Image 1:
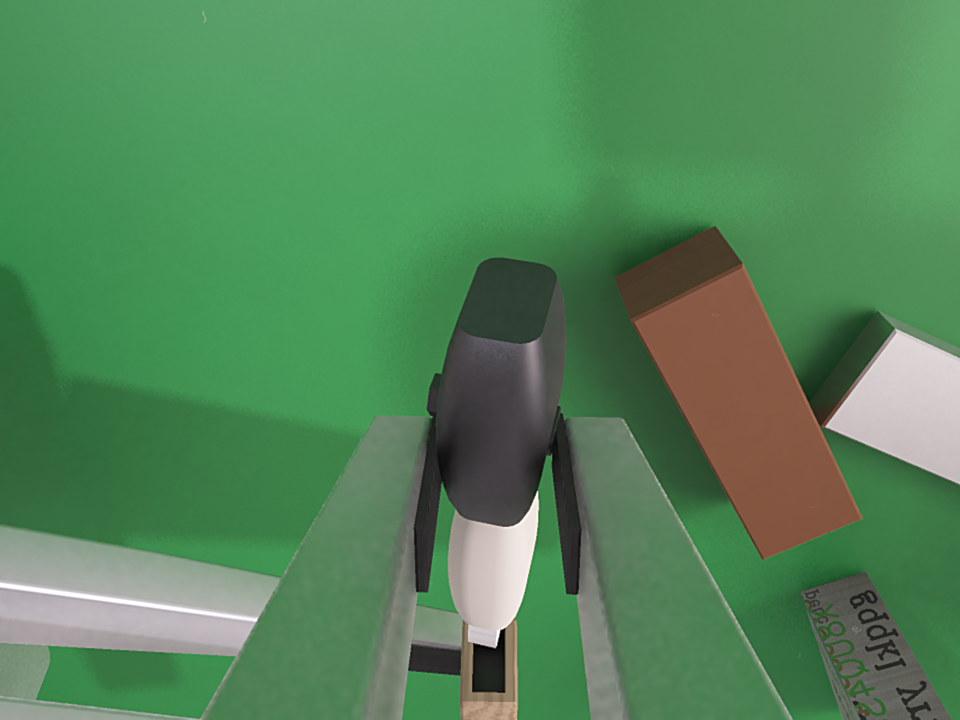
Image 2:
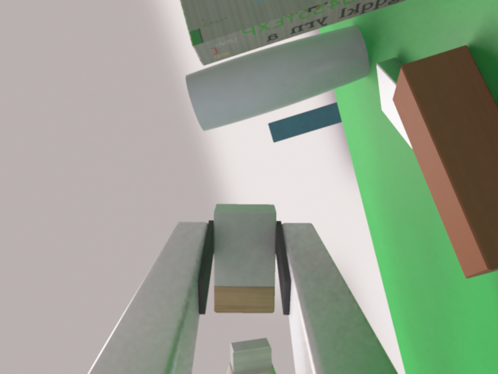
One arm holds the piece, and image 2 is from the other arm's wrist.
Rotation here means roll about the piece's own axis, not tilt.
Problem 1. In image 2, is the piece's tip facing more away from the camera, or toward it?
toward
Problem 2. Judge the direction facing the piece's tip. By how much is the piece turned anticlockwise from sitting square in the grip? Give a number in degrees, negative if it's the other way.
12
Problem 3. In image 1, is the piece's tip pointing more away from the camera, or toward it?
away
